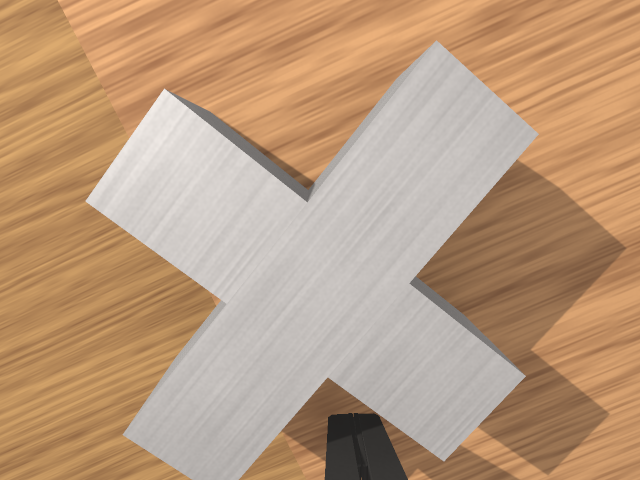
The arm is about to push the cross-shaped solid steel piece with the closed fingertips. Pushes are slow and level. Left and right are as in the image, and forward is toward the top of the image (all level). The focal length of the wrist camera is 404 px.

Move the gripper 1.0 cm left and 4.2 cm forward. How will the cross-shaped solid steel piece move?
It slides along with almost no turn.
